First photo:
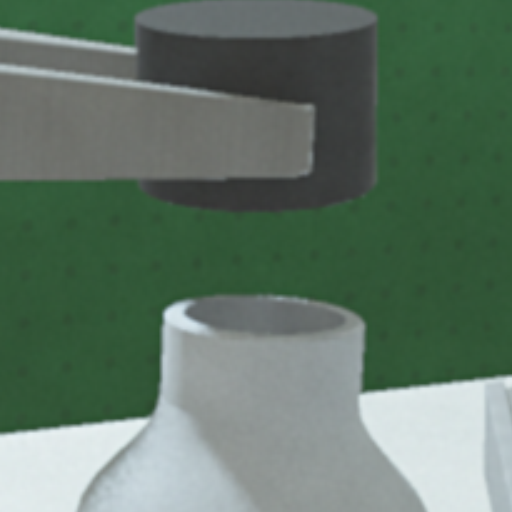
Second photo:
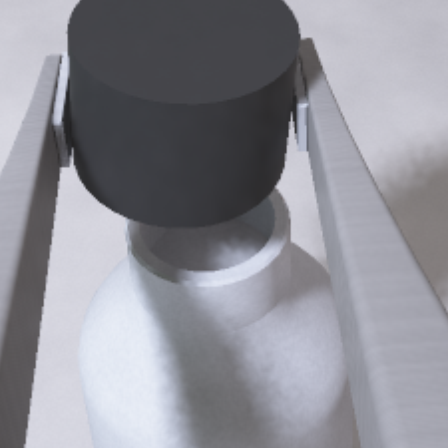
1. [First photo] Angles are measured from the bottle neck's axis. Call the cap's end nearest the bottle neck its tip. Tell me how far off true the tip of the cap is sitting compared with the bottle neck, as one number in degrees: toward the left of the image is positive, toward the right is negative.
-3°

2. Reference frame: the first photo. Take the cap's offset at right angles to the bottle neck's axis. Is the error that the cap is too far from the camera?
Yes

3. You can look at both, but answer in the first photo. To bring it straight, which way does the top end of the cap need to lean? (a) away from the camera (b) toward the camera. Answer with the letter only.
a

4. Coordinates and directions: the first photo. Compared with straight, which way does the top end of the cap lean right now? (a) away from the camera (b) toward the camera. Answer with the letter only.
b

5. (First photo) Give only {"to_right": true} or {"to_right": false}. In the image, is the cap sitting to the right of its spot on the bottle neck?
{"to_right": false}
